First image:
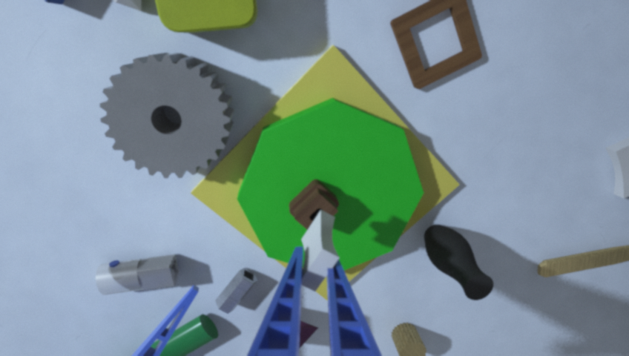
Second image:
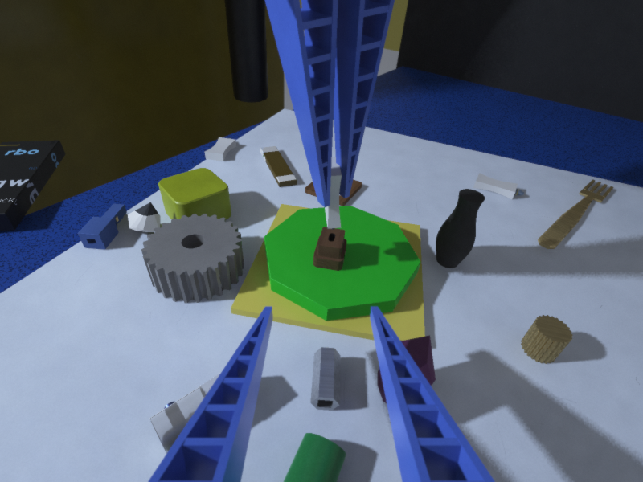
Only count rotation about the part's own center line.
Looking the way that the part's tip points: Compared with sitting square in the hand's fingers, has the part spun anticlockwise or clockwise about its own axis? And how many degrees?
Clockwise, 30.5°
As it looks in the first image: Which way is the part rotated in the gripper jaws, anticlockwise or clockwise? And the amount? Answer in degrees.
Clockwise, 30.5°
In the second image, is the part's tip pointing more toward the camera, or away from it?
Away
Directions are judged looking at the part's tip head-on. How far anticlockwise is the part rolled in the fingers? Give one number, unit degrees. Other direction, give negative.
30.5
